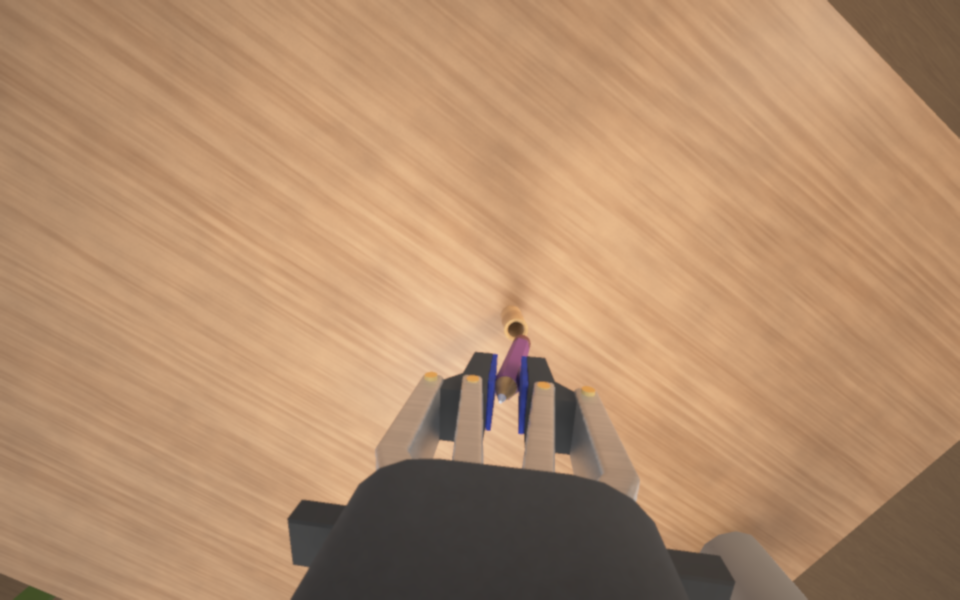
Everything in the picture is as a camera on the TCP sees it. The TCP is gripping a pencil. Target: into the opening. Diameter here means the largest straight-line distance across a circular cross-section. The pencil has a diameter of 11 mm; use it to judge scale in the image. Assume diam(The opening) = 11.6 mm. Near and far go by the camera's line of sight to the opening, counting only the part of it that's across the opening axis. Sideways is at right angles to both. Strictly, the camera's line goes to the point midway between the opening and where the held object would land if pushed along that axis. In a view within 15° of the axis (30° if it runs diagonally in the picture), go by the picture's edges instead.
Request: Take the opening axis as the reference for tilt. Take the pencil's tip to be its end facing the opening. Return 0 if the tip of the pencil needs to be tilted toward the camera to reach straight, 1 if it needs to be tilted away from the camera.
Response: 0
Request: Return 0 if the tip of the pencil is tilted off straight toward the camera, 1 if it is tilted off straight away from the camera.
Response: 1
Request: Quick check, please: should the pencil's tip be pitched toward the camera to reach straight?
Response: Yes
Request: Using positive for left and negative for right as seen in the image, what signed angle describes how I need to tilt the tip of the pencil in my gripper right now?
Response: 10°
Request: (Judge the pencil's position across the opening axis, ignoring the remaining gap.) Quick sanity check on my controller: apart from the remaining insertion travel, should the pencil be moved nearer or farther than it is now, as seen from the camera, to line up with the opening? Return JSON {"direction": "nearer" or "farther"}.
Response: {"direction": "nearer"}
